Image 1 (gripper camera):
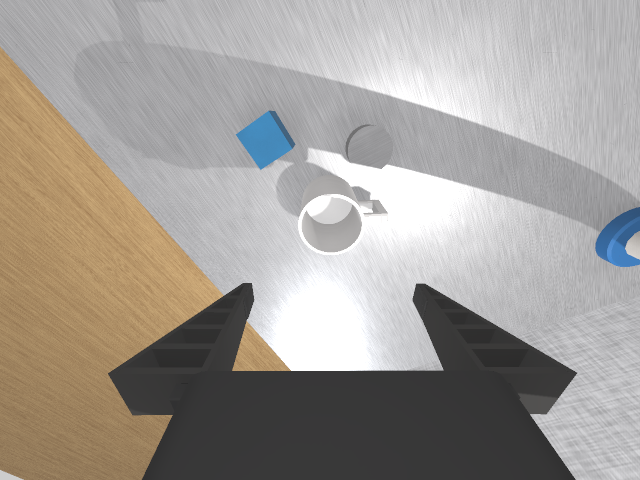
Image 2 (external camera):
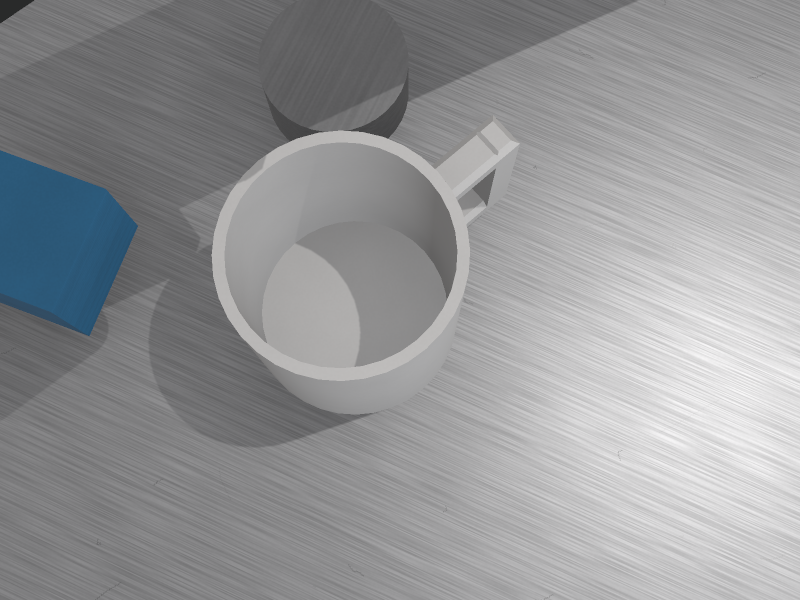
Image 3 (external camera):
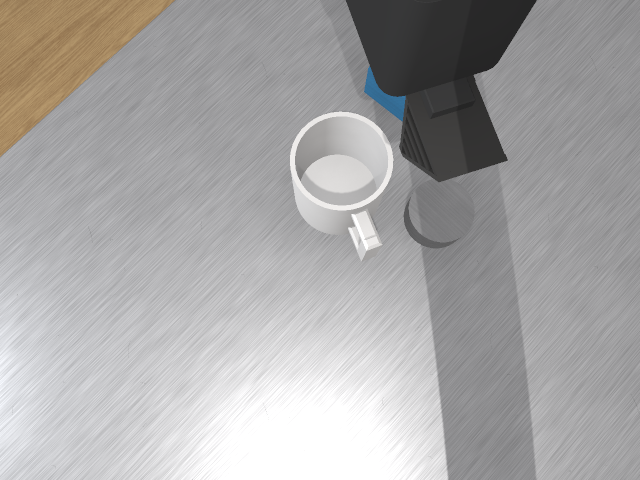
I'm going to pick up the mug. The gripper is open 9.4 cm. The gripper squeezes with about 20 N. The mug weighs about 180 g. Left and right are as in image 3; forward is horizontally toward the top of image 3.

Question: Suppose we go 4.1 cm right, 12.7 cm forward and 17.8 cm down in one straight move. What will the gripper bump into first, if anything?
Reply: The cube
